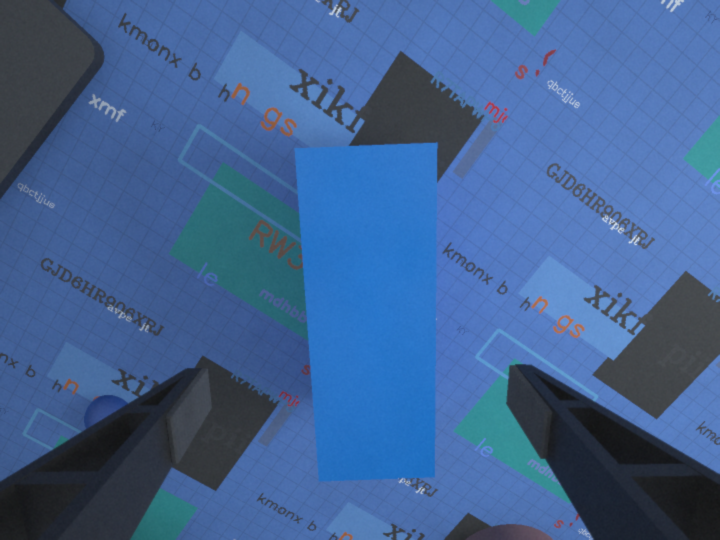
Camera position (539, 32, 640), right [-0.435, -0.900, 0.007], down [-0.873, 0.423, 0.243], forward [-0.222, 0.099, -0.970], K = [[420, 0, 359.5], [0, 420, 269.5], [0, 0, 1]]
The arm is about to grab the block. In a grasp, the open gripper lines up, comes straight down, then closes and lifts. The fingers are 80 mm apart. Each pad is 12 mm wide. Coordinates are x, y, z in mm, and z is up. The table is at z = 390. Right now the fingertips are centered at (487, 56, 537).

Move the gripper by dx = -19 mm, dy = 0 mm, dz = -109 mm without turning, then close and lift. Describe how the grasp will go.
It's held firmly, and lifts cleanly.

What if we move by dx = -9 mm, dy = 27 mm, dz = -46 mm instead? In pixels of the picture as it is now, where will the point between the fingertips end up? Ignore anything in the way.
(305, 371)

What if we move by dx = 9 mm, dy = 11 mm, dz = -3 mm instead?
(309, 369)
